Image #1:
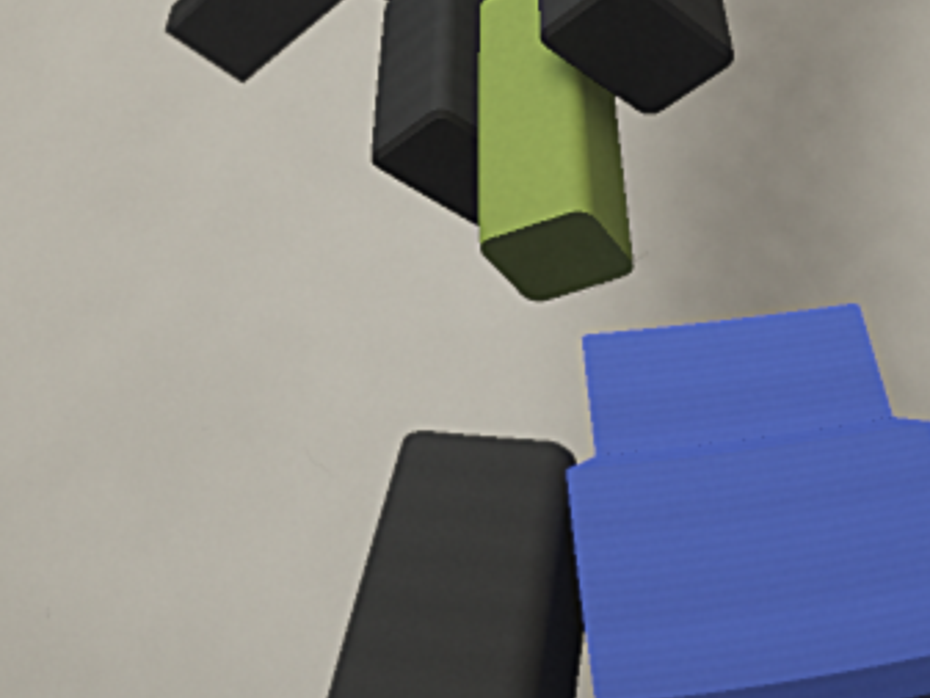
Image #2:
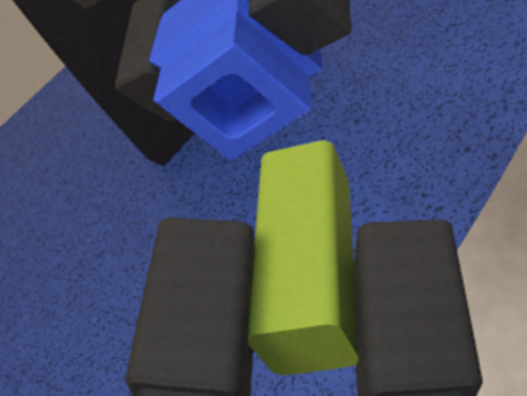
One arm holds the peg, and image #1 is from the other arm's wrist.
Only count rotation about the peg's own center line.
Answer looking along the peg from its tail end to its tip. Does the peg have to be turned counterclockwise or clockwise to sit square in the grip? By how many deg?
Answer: Clockwise, 18.2°
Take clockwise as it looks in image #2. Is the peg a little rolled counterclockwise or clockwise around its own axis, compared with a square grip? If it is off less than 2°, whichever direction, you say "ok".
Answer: Counterclockwise
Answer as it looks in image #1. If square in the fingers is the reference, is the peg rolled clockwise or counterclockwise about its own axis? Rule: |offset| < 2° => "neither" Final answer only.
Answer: Clockwise
